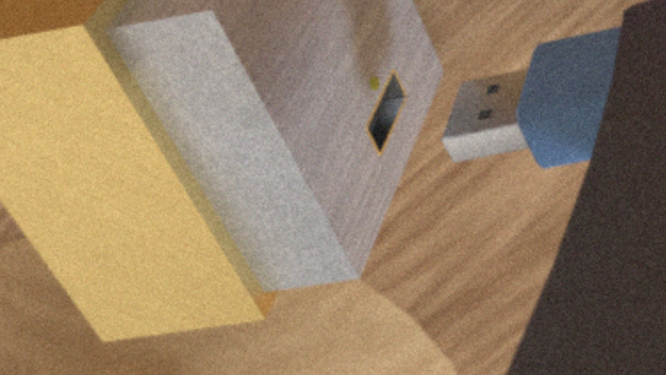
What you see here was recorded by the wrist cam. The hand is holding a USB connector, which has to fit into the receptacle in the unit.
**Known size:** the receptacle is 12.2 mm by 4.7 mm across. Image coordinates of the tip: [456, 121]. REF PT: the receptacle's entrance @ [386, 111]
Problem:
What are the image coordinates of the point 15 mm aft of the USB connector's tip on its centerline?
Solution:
[558, 101]

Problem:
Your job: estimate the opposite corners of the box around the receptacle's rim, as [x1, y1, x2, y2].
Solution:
[366, 71, 405, 153]

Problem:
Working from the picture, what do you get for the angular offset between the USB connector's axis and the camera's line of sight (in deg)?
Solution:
66°

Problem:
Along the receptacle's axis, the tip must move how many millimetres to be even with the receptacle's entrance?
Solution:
10 mm

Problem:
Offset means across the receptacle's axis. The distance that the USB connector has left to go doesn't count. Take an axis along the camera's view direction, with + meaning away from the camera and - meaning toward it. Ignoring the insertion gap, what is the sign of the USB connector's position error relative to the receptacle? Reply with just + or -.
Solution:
-

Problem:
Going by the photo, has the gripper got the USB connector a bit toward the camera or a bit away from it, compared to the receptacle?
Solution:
A bit toward the camera, 1 mm.

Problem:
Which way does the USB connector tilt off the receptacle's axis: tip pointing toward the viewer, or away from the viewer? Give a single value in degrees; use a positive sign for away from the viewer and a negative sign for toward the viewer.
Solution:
+1

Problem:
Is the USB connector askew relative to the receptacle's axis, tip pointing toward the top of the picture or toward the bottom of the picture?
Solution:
down

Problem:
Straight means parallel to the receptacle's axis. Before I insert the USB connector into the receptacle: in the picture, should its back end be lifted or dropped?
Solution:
Dropped

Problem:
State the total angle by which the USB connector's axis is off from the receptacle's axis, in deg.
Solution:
3°
